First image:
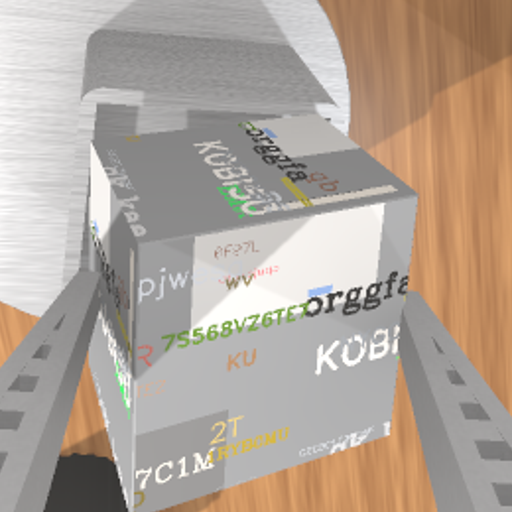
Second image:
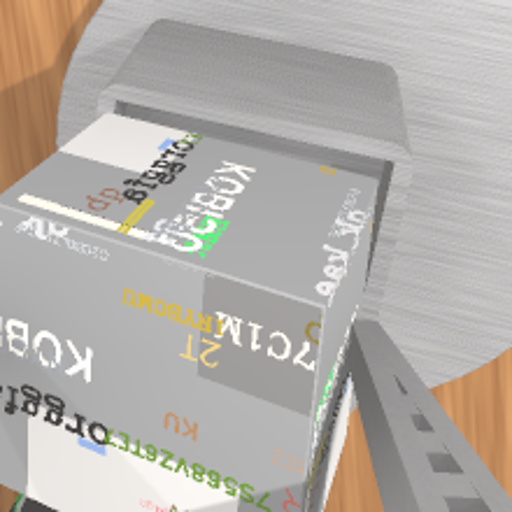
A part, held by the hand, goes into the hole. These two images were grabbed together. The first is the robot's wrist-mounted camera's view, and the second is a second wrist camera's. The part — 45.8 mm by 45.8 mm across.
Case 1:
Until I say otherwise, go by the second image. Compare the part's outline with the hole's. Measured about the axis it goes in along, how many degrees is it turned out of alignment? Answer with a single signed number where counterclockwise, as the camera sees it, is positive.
+5.0 degrees
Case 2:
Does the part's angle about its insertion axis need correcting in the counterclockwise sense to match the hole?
No.
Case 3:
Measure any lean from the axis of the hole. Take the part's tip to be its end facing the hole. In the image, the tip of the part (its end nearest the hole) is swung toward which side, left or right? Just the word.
right
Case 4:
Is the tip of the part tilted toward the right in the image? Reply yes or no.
yes
